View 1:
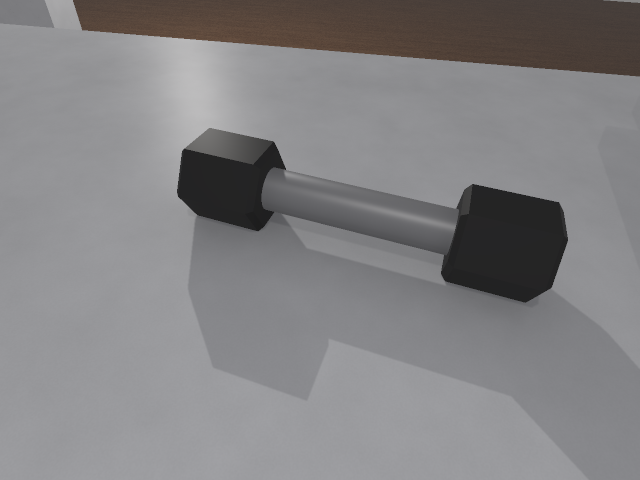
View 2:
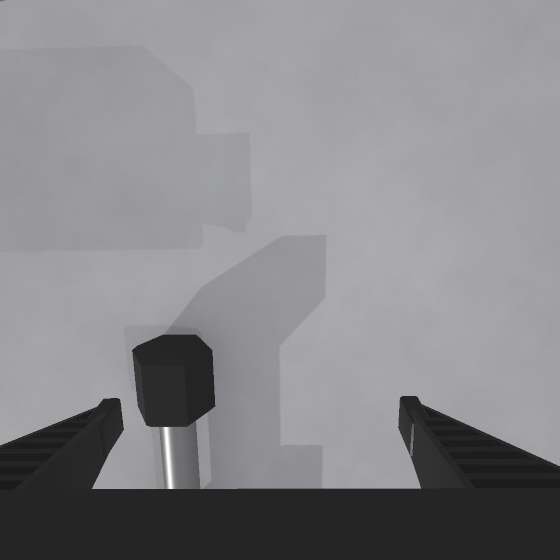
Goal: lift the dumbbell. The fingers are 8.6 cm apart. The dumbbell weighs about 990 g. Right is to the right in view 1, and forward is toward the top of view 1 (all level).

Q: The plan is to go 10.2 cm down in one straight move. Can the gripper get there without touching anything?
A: Yes
